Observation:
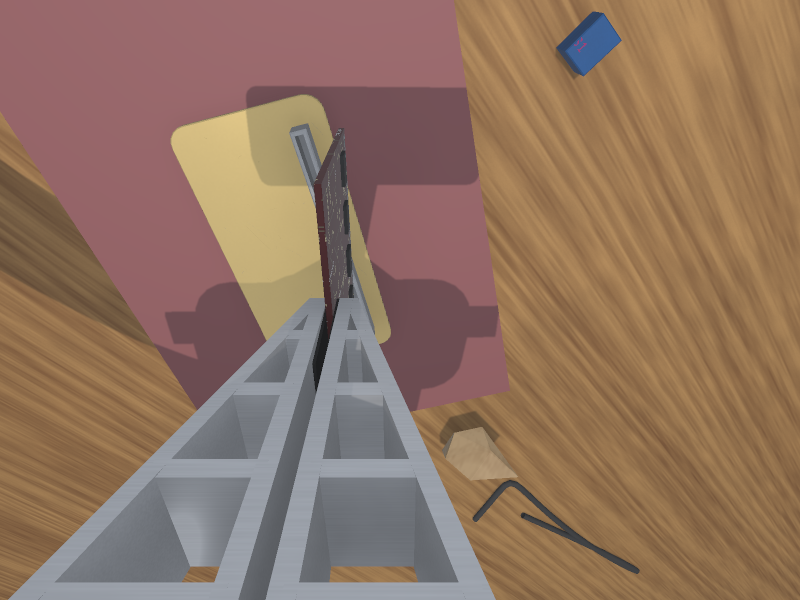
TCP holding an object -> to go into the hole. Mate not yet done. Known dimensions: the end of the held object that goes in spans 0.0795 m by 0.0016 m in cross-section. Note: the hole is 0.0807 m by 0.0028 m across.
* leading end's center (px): (349, 253)
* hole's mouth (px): (337, 248)
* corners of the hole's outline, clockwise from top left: (295, 138), (304, 136), (370, 334), (363, 336)
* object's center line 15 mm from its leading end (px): (344, 275)
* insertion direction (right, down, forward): [-0.07, -0.55, 0.83]
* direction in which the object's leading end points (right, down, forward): [0.00, -0.53, 0.85]
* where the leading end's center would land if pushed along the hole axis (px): (349, 237)
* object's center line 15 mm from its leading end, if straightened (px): (348, 276)
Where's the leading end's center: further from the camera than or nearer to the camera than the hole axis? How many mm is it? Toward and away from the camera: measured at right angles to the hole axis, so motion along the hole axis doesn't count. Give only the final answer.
nearer, 5 mm
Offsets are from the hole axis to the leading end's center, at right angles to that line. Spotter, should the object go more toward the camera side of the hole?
No
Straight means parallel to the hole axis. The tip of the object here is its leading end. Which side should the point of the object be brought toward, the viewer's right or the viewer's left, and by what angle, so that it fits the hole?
The viewer's left, 3.9°
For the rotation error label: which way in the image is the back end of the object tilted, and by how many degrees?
Left, 3.9°
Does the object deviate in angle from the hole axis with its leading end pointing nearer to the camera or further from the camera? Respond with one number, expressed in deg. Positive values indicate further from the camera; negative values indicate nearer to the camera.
1.2
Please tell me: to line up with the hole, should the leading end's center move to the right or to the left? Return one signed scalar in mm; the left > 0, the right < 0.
4
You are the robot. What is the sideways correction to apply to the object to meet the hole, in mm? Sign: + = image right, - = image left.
-4 mm
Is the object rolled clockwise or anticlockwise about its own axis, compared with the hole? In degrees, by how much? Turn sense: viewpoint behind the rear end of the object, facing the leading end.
clockwise, 13.0°
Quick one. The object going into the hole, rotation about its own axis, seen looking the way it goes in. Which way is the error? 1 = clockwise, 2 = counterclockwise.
1
